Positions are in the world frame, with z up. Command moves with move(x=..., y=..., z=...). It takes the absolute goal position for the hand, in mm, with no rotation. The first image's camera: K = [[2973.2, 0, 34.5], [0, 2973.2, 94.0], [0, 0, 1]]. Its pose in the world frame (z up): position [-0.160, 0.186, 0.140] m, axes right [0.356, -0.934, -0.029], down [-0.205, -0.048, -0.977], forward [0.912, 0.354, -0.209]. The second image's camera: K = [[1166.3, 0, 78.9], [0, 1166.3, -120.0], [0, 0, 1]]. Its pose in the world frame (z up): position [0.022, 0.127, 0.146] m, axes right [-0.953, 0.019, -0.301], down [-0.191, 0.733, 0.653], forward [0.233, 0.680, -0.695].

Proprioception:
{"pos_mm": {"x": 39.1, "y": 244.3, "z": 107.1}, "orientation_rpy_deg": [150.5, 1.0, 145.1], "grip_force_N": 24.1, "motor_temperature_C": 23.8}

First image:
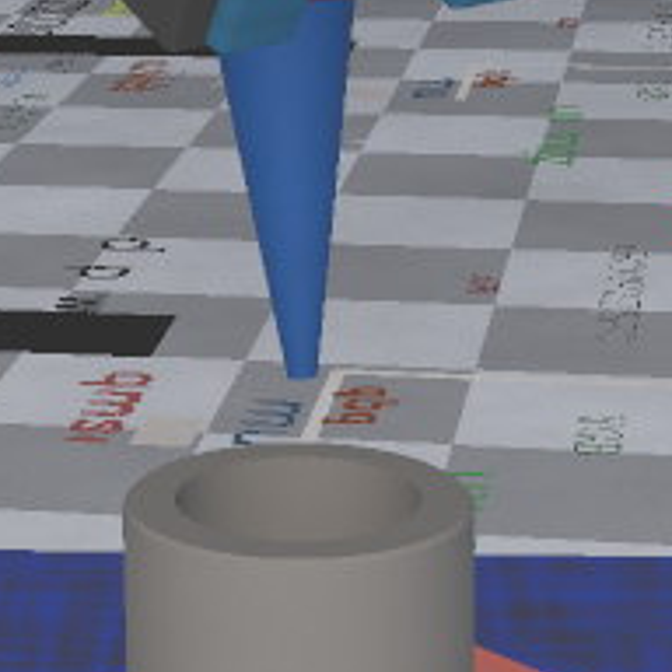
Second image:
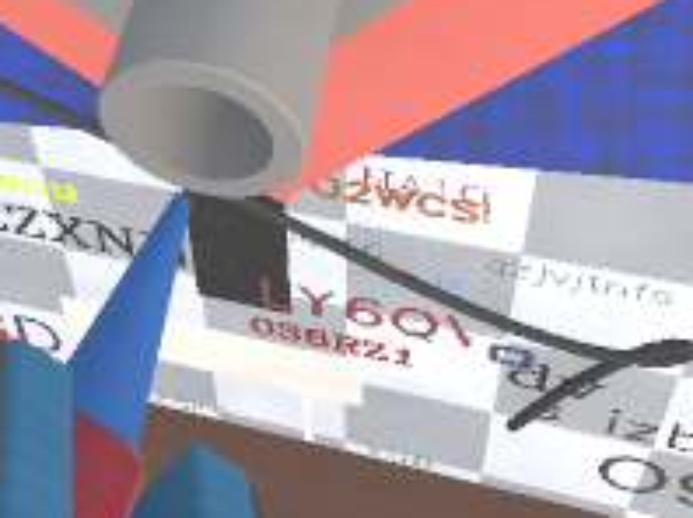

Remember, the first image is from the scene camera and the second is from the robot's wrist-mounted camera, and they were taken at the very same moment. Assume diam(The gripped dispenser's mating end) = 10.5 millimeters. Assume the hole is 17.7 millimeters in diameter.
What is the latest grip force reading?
24.1 N
